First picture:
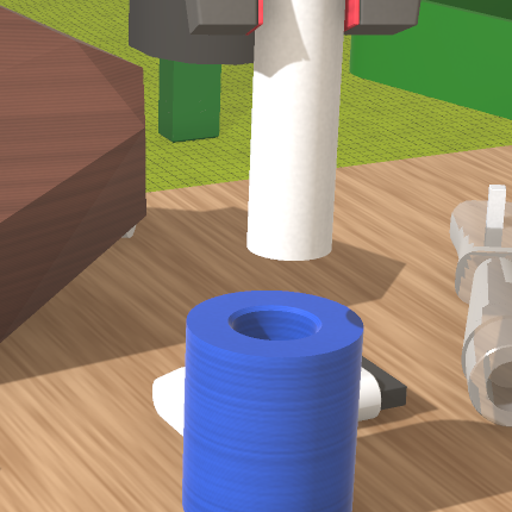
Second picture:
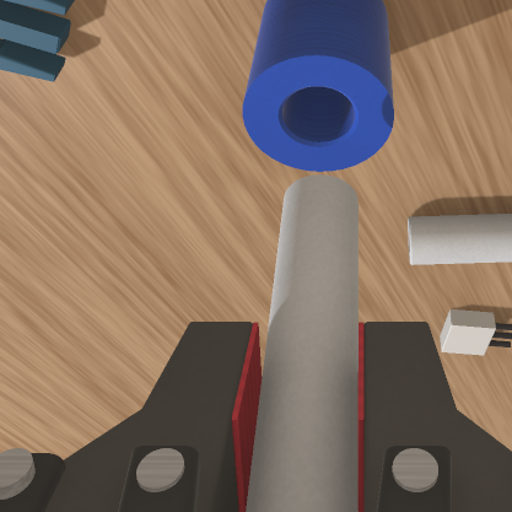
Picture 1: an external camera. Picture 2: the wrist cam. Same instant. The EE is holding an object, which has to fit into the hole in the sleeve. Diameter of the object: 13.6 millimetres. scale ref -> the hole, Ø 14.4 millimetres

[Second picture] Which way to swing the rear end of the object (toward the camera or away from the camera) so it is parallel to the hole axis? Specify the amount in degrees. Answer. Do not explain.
away, 1°

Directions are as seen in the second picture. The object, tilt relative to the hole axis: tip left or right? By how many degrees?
0°

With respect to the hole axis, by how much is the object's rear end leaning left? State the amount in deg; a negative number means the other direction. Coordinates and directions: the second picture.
0

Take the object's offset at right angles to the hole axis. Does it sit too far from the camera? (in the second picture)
Yes.

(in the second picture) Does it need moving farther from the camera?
No.
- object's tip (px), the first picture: (289, 247)
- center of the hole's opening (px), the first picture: (274, 322)
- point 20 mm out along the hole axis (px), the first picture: (279, 209)
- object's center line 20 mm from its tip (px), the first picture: (294, 126)
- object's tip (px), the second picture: (321, 201)
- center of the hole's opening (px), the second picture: (318, 117)
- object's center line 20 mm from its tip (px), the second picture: (315, 293)
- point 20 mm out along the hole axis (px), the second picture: (312, 192)
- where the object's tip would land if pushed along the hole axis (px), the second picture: (324, 143)
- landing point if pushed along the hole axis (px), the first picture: (284, 338)

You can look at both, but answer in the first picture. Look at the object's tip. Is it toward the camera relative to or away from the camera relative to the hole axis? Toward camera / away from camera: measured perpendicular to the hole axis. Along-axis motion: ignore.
toward

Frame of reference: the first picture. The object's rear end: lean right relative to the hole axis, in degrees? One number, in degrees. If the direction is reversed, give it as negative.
0

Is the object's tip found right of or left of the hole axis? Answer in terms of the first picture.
right

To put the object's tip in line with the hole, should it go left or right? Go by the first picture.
left
